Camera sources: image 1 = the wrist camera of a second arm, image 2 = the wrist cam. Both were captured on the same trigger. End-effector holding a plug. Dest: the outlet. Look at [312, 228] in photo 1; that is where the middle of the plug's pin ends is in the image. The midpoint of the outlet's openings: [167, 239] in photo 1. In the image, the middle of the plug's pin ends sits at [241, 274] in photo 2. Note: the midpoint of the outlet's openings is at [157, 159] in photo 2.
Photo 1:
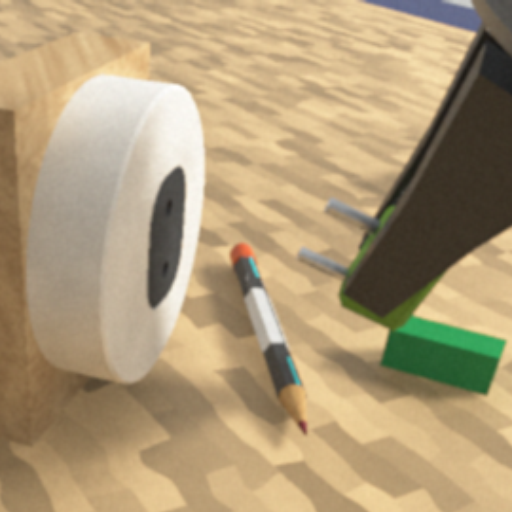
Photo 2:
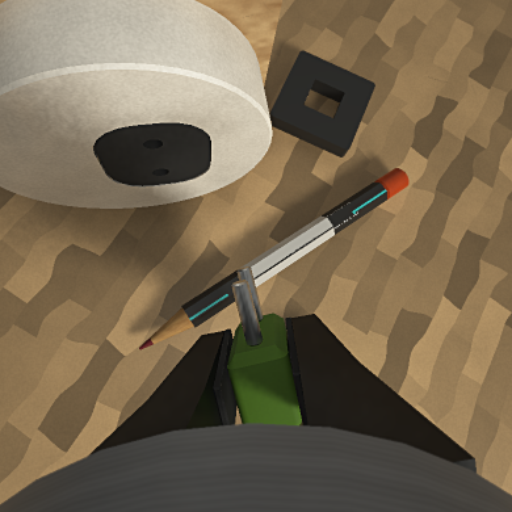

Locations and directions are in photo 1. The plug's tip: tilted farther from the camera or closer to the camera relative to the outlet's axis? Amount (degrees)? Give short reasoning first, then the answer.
If it were straight, the plug would be seen about 82° from end-on
It's seen about 96° from end-on
Its rear end leans 96 - 82 = 14° farther from the camera, so its tip points closer to the camera
=> 14° closer
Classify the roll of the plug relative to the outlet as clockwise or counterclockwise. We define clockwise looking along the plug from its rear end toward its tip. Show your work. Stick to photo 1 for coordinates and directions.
Across its tip, its midline runs from [295, 257] to [330, 198]
Matched to the outlet, that would run from [294, 261] to [331, 194]
So it's rolled about 12° counterclockwise
=> counterclockwise
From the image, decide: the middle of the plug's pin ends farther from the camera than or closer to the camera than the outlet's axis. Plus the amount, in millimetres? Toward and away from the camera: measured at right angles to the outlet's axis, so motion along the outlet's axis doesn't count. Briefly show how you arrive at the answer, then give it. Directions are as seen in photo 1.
Photo 1: tip at [312, 228], outlet at [167, 239]
Photo 2: tip at [241, 274], outlet at [157, 159]
Let g be the gap along the axis, d the offset away from photo 1's camera, and s the offset downward in photo 1
s ≈ -10.6 mm
In photo 1 it looks 41.9 mm out along the axis: 0.96 g + 0.29 d + 0.01 s = 41.9
In photo 2 it looks 18.6 mm across the axis (right is positive): 0.95 d - 0.32 s = 18.6
Solving: g = 38.9 mm, d = 16.0 mm
=> 16.0 mm farther
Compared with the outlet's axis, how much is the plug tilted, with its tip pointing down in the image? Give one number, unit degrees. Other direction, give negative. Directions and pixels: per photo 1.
-15
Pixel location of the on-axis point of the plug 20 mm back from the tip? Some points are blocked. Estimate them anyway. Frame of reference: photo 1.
[371, 257]
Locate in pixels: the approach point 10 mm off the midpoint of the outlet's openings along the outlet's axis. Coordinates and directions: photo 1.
[199, 245]
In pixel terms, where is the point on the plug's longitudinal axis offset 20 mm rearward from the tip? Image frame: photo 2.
[259, 342]
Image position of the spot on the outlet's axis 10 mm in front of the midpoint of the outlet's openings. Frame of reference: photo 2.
[161, 190]
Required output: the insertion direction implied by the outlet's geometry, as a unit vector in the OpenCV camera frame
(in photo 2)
[-0.18, -0.95, 0.24]
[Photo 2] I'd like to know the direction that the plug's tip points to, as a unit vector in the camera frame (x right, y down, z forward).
[-0.24, -0.97, -0.10]
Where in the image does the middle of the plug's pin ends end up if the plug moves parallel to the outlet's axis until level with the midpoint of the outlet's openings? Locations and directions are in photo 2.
[219, 146]
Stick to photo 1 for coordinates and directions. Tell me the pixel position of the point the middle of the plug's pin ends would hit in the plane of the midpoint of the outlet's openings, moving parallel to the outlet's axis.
[188, 206]
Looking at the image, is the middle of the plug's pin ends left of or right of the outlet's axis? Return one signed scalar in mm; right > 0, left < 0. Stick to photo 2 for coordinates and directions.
18.9
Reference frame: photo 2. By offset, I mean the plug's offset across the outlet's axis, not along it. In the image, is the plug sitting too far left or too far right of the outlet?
Right
